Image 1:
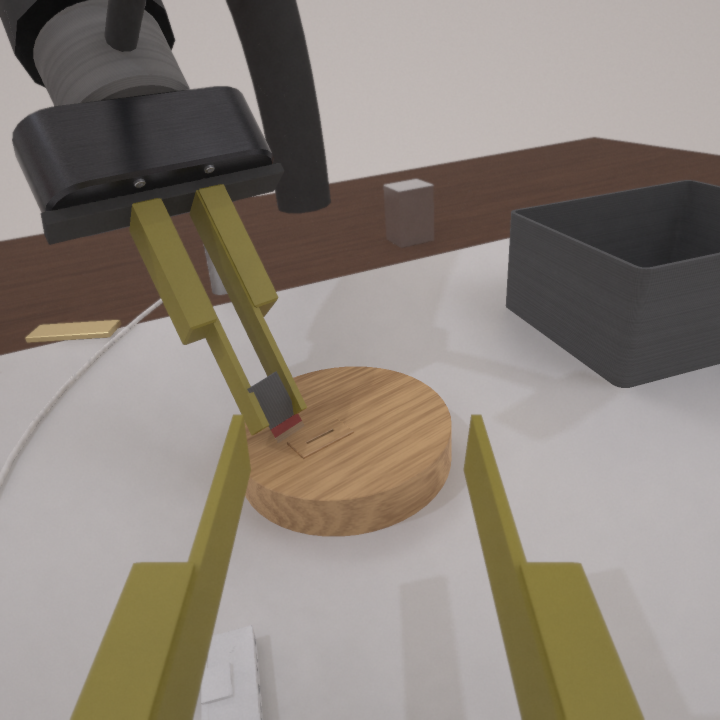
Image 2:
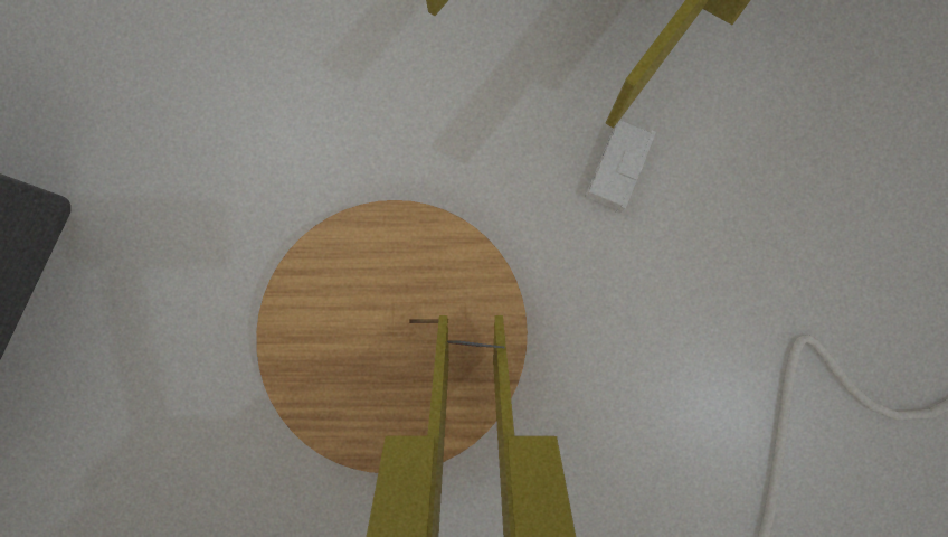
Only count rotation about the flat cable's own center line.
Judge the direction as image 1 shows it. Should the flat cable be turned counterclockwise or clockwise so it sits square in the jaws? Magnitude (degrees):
7° counterclockwise

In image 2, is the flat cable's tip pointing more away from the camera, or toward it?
Away

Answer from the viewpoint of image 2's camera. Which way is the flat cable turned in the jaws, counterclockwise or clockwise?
Clockwise

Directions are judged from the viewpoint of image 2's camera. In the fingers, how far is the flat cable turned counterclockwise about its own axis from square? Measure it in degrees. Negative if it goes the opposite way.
-7

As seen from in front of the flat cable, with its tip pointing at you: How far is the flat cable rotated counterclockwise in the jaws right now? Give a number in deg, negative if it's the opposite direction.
7
